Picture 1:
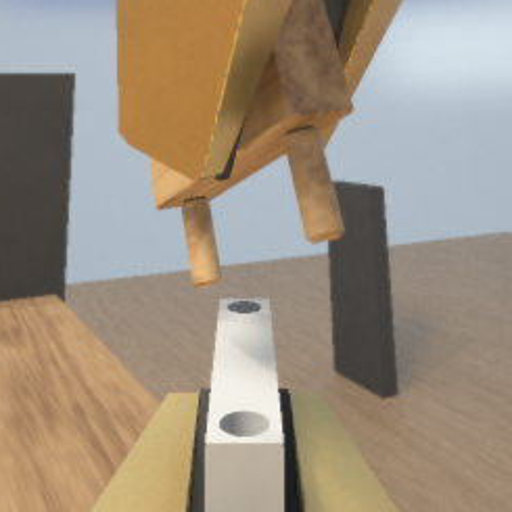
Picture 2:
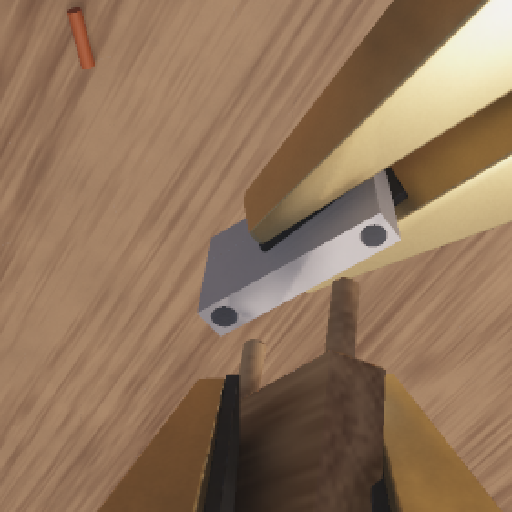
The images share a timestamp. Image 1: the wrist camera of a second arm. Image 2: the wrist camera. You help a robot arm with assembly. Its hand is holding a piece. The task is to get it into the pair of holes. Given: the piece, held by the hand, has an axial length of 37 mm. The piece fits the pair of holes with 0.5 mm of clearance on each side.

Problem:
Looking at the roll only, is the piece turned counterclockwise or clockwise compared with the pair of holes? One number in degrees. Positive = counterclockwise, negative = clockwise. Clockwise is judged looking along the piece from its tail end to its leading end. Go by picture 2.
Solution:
+27.2

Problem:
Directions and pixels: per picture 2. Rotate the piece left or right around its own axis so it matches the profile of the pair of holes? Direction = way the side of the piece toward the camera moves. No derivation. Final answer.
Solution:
right

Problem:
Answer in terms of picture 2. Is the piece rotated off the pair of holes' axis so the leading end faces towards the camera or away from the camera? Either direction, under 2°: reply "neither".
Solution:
towards

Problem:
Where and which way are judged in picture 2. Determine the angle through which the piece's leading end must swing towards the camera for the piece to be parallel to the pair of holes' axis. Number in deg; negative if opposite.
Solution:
-20.4

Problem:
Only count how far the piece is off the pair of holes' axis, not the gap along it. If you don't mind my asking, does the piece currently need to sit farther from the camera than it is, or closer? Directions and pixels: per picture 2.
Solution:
farther

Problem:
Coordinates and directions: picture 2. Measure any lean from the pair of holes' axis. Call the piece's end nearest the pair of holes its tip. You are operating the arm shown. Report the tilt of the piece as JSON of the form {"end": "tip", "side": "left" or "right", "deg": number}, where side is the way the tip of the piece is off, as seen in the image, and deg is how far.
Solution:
{"end": "tip", "side": "right", "deg": 8.9}

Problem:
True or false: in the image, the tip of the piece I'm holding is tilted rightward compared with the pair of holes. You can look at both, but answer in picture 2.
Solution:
True

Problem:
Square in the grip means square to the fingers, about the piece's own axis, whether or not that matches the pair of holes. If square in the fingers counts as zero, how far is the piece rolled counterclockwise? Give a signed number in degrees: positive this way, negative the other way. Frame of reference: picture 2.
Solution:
-27.4

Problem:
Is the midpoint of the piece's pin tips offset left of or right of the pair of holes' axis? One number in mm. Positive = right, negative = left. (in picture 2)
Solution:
-0.2

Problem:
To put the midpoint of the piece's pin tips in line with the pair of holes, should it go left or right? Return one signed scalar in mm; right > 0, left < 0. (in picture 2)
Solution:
+0.2
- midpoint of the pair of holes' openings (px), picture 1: (244, 354)
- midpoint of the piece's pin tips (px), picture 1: (259, 266)
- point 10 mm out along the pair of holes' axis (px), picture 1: (244, 281)
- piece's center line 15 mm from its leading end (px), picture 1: (239, 164)
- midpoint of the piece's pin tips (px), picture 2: (296, 315)
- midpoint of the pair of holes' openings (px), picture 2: (297, 277)
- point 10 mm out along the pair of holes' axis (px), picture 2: (297, 314)
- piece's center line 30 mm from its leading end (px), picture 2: (269, 501)
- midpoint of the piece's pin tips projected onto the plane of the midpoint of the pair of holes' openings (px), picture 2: (296, 268)
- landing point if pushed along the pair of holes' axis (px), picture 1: (259, 357)
